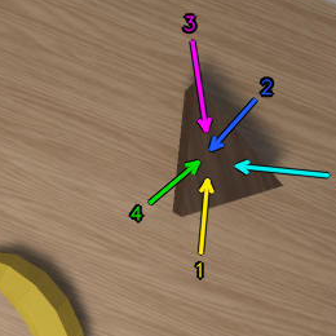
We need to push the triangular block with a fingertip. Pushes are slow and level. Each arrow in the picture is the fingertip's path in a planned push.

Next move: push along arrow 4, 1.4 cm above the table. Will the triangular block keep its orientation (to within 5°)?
Yes.
